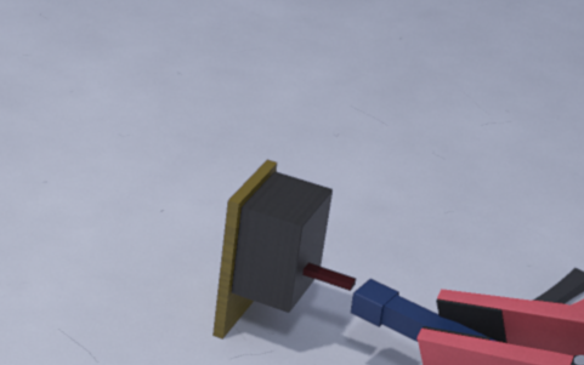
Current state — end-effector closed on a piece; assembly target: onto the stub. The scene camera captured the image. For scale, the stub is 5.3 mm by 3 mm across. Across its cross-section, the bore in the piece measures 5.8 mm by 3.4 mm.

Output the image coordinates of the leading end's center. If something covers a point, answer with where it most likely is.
(360, 295)
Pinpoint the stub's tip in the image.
(353, 284)
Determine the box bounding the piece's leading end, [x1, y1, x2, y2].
[349, 277, 370, 313]
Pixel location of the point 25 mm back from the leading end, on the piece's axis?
(418, 323)
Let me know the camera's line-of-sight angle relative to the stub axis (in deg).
78°
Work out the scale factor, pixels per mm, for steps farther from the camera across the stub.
0.6
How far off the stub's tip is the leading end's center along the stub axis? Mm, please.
3 mm
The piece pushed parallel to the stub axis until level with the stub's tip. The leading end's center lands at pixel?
(352, 292)
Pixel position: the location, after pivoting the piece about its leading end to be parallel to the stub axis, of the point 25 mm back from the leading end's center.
(424, 317)
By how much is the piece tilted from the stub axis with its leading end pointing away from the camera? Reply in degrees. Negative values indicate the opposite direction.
10
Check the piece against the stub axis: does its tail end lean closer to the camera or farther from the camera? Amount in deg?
closer, 10°
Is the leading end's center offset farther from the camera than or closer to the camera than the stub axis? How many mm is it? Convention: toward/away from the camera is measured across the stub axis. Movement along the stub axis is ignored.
farther, 2 mm
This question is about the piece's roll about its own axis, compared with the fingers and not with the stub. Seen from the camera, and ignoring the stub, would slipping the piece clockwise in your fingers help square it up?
No
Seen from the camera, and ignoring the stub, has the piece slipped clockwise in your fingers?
Yes
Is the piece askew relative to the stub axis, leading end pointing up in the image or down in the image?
up
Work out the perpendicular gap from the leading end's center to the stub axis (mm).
4 mm
